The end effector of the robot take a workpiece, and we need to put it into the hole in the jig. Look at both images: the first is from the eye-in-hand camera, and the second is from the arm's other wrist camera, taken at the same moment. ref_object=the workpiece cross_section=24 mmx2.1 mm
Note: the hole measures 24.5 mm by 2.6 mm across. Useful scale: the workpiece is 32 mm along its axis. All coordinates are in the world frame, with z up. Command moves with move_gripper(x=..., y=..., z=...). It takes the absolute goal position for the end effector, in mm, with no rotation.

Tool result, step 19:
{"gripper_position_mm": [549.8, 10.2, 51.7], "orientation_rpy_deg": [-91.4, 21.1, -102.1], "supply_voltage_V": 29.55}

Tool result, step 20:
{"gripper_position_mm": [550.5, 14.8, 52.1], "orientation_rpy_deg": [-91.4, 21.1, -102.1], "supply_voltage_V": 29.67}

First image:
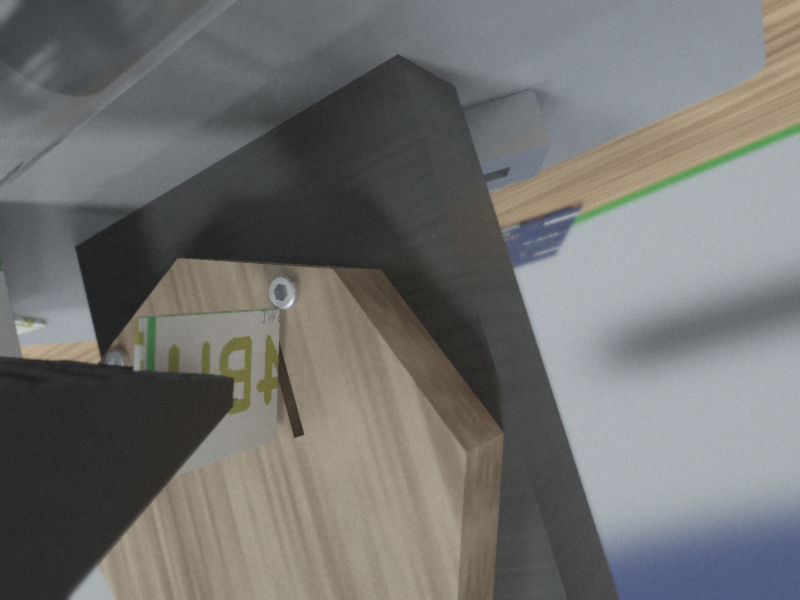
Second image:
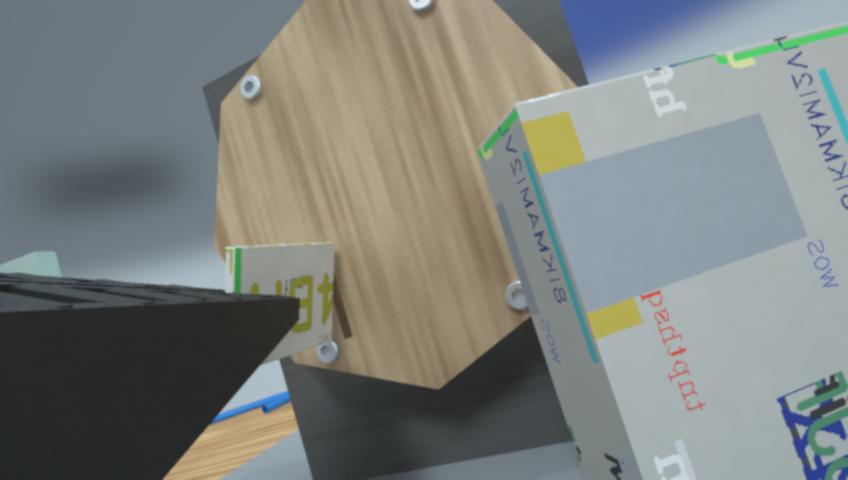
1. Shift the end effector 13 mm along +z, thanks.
move_gripper(x=550.5, y=14.8, z=65.1)
